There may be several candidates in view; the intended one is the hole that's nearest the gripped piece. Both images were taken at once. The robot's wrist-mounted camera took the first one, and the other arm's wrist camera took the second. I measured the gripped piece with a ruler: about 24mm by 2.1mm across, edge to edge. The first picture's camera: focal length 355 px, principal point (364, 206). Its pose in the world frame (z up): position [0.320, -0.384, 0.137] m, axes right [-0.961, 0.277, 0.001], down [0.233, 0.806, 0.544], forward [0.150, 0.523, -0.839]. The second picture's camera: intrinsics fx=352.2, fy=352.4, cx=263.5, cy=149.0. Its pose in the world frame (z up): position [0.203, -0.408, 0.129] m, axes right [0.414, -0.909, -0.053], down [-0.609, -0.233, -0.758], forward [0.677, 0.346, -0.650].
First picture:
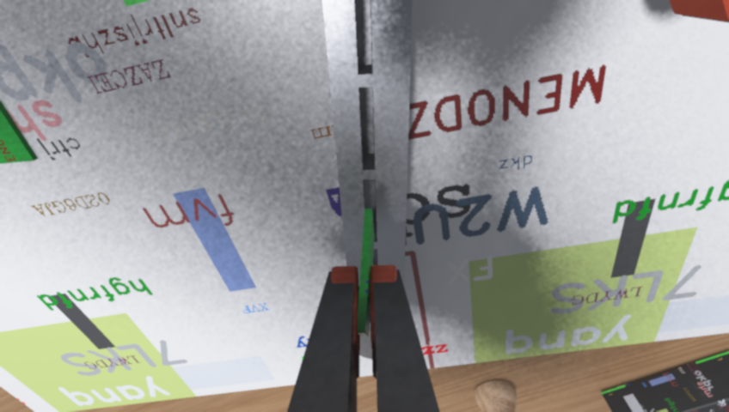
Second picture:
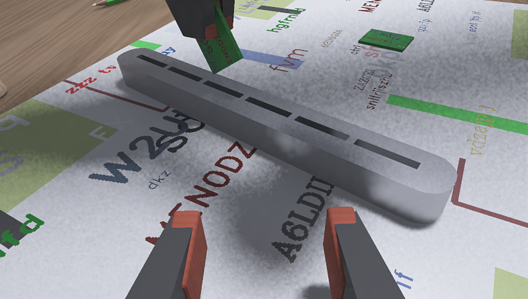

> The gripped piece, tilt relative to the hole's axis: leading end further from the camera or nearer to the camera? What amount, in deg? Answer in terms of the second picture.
Nearer, 30°

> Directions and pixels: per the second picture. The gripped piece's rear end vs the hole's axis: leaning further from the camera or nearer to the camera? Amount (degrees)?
Further, 30°

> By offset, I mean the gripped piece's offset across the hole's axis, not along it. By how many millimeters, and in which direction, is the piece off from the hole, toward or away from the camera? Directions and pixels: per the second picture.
4 mm toward the camera

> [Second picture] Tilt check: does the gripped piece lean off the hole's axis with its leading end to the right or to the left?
Right

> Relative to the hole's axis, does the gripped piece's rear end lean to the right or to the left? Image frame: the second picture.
Left
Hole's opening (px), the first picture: (370, 212)
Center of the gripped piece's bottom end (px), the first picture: (370, 223)
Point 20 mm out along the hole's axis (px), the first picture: (371, 250)
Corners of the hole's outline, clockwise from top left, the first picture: (362, 179), (375, 179), (377, 241), (365, 242)
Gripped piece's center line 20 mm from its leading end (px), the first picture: (366, 290)
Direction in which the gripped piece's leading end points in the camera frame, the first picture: [0.06, -0.92, 0.38]
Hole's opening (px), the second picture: (222, 88)
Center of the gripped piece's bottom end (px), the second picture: (227, 66)
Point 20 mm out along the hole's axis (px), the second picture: (217, 52)
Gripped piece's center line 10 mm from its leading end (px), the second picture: (218, 47)
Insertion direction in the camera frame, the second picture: [0.05, 0.76, 0.65]
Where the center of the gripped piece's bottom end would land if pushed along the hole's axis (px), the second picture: (231, 91)
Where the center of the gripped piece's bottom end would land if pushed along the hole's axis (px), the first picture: (369, 198)

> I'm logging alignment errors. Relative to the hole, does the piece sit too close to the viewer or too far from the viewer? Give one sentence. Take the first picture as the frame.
It sits too close to the viewer.

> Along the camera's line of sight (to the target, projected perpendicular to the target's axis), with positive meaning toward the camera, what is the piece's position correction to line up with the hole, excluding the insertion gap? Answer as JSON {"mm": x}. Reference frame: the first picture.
{"mm": -6}
